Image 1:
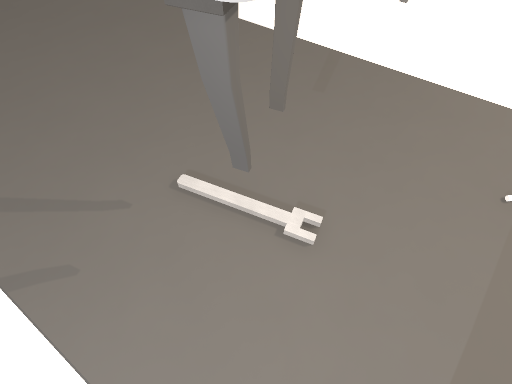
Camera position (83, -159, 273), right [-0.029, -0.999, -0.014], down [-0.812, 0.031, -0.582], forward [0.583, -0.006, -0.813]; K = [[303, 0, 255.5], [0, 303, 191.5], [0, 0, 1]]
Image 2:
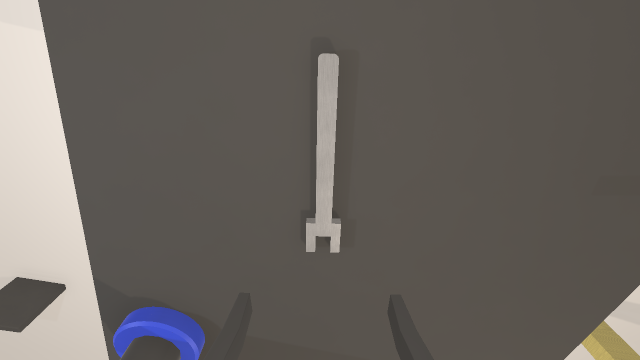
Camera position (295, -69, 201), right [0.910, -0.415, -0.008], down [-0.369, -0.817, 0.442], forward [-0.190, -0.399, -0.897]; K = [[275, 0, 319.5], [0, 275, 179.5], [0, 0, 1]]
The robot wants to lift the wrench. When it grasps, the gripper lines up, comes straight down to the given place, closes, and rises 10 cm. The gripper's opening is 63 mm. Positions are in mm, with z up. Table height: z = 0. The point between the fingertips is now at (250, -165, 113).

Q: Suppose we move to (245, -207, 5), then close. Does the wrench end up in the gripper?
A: Yes
